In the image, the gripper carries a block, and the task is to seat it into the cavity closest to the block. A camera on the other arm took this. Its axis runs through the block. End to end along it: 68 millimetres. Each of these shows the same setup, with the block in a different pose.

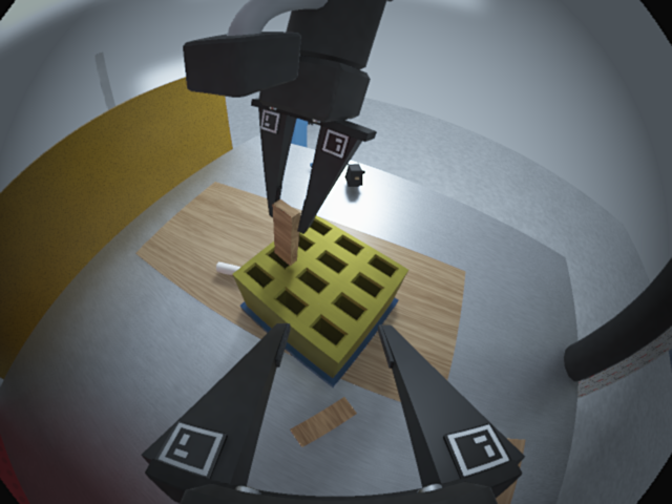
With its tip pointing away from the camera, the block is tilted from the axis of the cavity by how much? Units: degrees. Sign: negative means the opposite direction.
3.7
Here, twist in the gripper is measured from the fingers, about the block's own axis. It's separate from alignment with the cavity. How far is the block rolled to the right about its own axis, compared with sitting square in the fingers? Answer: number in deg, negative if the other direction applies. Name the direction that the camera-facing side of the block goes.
-10.4
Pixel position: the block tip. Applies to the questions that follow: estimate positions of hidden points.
(285, 256)
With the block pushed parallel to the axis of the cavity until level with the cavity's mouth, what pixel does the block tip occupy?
(286, 260)
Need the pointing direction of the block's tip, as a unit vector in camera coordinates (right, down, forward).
[-0.14, 0.61, 0.78]

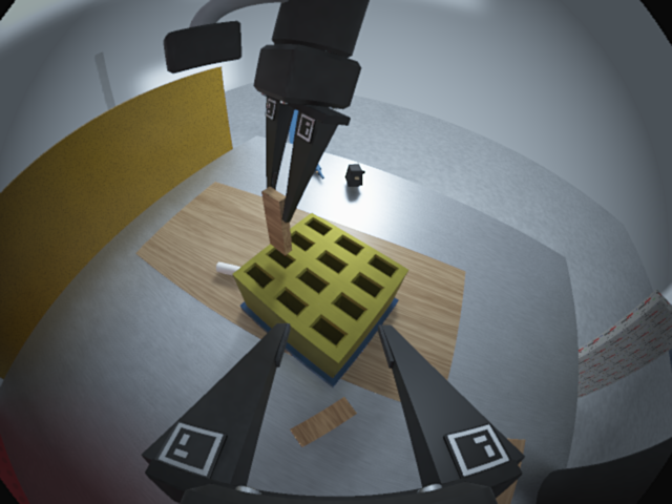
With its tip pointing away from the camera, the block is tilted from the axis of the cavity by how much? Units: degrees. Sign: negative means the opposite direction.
0.0
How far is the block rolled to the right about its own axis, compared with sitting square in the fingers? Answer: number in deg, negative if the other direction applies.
14.9
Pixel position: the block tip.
(280, 247)
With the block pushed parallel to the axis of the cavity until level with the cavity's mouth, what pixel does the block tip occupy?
(282, 254)
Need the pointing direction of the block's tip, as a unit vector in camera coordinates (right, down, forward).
[-0.05, 0.65, 0.76]

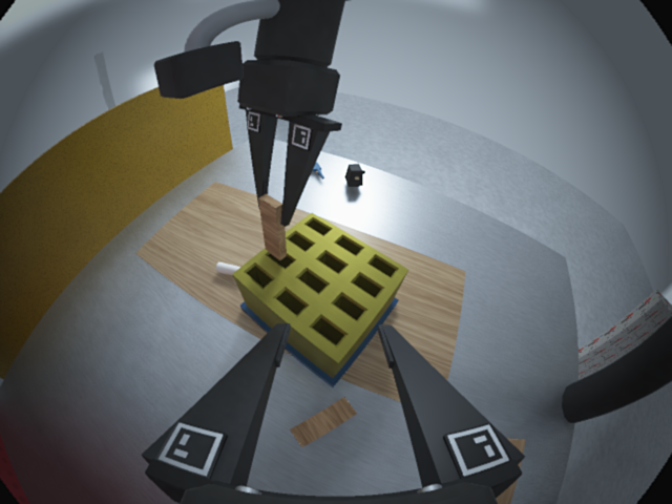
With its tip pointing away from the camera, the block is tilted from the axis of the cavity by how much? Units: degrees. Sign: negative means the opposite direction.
-1.8
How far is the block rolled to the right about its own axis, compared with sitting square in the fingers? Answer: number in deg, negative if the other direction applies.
0.0
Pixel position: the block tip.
(275, 252)
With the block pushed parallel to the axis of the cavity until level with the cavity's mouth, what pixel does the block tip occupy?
(276, 253)
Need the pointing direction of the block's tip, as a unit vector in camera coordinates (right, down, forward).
[-0.08, 0.68, 0.73]

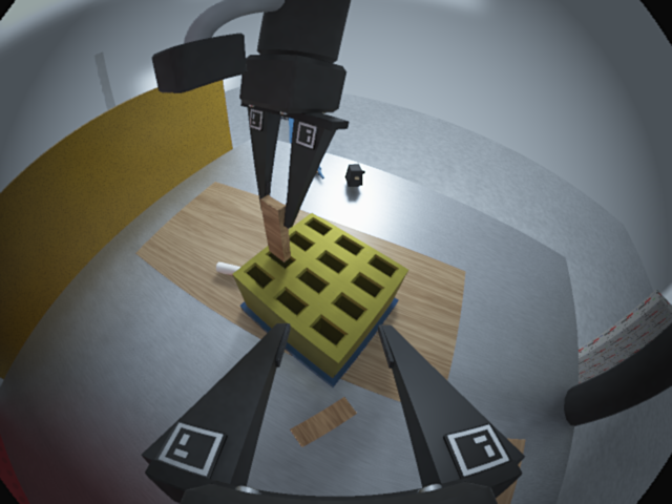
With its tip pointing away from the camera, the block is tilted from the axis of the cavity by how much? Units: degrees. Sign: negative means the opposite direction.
0.0
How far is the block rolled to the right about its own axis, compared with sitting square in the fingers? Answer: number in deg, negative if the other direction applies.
0.0
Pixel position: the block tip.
(279, 253)
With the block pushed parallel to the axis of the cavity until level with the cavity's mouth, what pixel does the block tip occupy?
(280, 257)
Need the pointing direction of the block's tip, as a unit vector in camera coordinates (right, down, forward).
[-0.05, 0.65, 0.76]

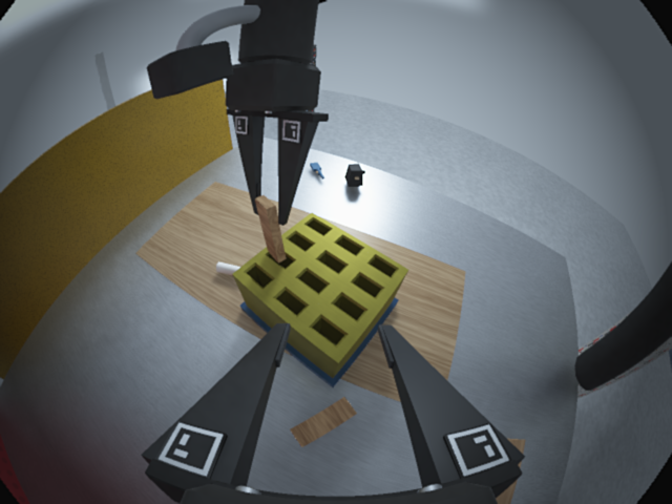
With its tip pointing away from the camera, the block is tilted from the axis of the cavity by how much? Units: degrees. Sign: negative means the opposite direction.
-4.5
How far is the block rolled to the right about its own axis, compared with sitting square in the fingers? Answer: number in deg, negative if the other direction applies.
-19.1
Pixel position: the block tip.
(276, 254)
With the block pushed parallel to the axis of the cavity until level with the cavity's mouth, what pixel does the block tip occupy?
(276, 255)
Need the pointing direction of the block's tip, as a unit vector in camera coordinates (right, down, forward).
[0.01, 0.70, 0.71]
